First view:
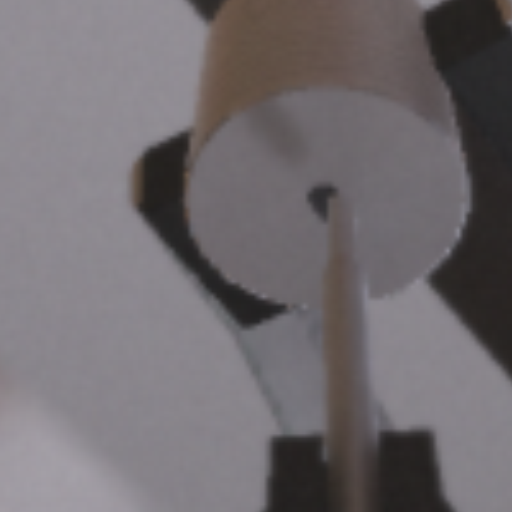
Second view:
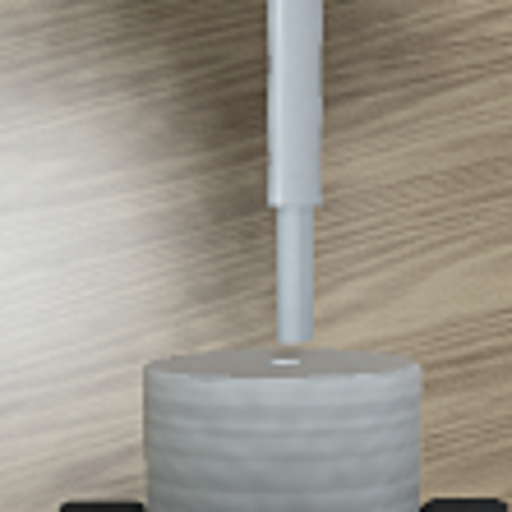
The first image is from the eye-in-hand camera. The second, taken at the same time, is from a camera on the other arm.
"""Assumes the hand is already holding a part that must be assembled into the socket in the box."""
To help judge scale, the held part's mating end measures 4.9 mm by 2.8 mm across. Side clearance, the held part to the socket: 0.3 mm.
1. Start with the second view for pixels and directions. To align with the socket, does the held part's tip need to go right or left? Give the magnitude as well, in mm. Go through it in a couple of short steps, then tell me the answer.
Leading end at (295, 341), socket at (284, 362)
Gap along the axis ≈ 2.3 mm
Pushed straight in, it lands at (295, 362)
Its miss has a component of 11.2 px right
Scale that way ≈ 9.21 px/mm
Offset = 11.2 / 9.21 = 1.2 mm
So: left, 1.2 mm

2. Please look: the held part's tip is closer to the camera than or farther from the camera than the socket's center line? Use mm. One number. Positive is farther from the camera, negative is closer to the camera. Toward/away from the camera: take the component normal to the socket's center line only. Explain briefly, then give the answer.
The second view: leading end at (295, 341), socket at (284, 362)
The first view: leading end at (340, 211), socket at (329, 204)
Let g be the gap along the axis, d the offset away from the second view's camera, and s the offset to the right in the second view
s ≈ 1.2 mm
In the second view it looks 2.3 mm out along the axis: 0.99 g + 0.11 d = 2.3
In the first view it looks 0.8 mm out along the axis: 0.54 g - 0.72 d - 0.43 s = 0.8
Solving: g = 2.3 mm, d = -0.1 mm
So: -0.1
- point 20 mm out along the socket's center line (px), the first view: (333, 310)
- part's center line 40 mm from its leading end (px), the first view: (352, 456)
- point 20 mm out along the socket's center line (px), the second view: (283, 178)
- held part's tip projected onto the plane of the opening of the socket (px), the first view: (339, 200)

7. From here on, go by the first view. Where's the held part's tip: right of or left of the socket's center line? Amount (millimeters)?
right, 1.1 mm
